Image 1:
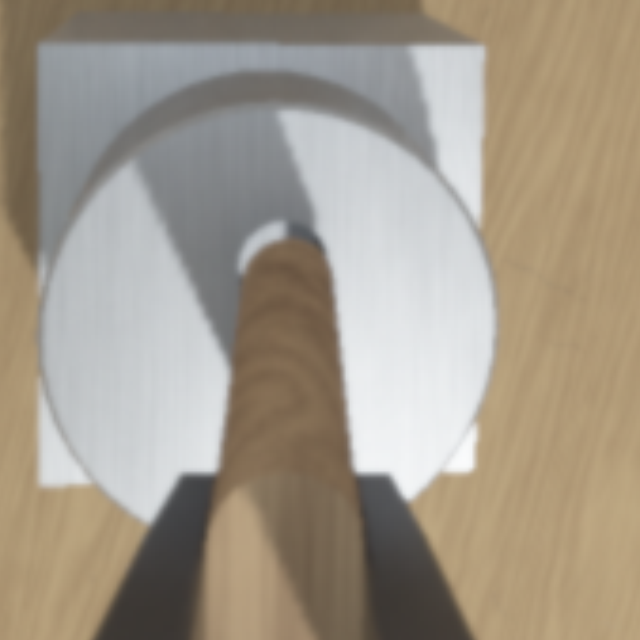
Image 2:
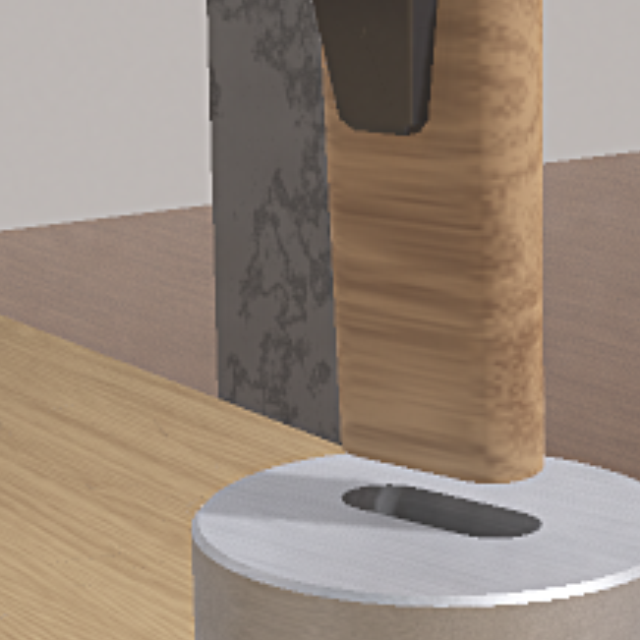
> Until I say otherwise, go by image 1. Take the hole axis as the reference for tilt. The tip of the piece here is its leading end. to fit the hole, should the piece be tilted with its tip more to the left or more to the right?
left

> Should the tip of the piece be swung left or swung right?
It should be swung left.
